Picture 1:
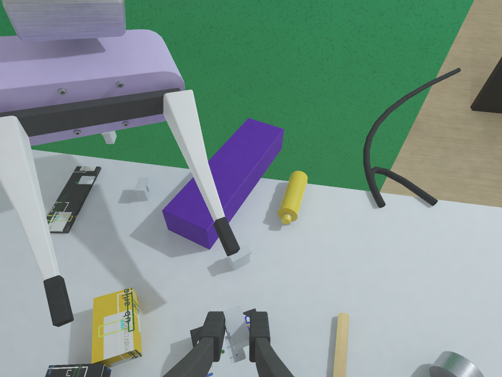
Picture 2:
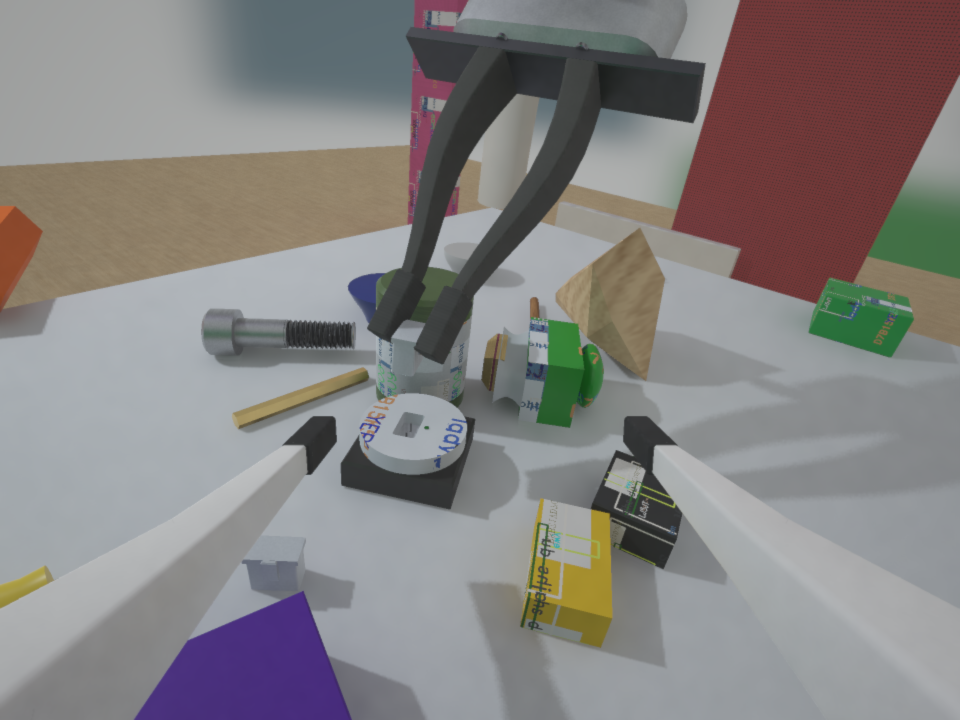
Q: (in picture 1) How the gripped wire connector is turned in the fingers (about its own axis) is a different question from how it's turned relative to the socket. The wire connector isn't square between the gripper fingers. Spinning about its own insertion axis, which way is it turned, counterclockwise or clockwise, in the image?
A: counterclockwise

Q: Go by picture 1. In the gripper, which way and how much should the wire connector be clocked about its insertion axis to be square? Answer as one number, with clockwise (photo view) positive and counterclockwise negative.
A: 20°

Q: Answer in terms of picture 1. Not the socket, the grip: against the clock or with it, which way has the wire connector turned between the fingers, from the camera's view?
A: against

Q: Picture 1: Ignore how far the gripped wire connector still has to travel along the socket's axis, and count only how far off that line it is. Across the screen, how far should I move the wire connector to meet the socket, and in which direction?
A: 2 mm to the left

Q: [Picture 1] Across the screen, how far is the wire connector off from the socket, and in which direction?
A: 2 mm to the right
